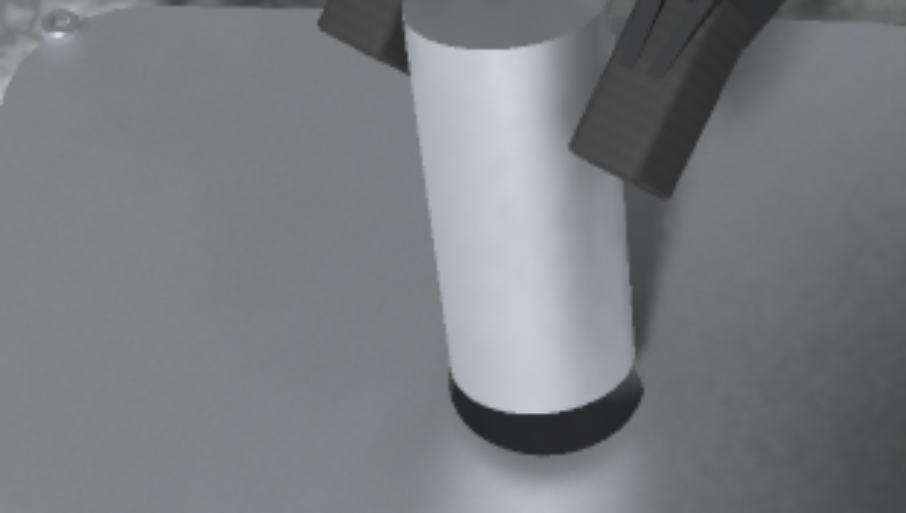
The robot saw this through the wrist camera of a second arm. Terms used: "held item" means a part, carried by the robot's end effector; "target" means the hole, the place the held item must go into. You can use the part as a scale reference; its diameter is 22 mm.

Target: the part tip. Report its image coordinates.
(542, 358)
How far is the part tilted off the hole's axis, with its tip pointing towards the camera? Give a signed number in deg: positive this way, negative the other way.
13.7
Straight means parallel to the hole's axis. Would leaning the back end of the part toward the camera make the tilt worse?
No
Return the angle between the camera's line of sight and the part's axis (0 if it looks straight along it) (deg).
54.7
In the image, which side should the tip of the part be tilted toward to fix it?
Left
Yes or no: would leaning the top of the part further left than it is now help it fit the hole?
no
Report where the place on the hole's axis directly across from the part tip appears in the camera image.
(545, 355)
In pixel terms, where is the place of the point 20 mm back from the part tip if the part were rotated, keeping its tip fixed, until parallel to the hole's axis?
(537, 239)
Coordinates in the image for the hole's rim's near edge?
(550, 455)
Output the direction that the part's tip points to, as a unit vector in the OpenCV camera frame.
[0.09, 0.72, 0.69]
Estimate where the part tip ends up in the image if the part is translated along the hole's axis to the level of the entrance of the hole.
(543, 380)
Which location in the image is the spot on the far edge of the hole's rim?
(543, 304)
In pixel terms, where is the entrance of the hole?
(546, 378)
